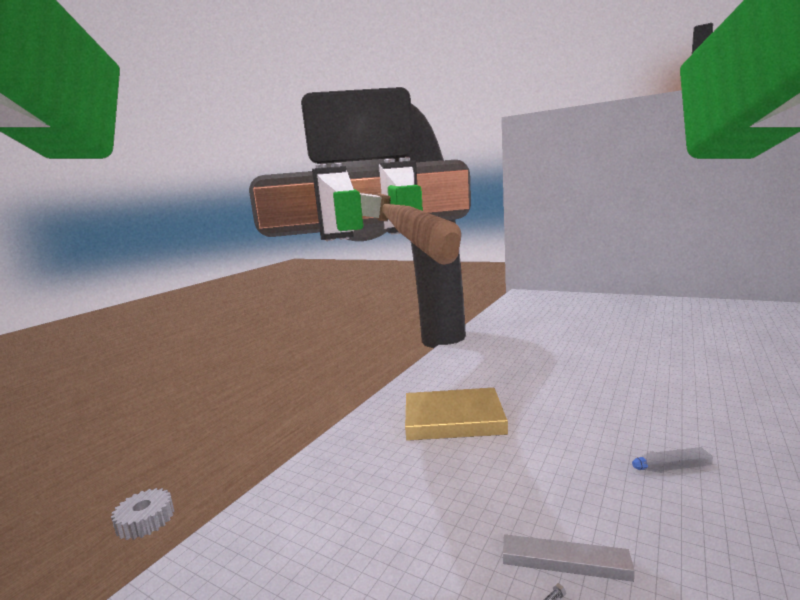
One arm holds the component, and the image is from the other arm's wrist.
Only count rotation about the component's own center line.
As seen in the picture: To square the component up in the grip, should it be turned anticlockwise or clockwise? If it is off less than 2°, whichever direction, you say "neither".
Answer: anticlockwise
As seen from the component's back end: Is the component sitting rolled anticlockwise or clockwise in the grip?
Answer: anticlockwise
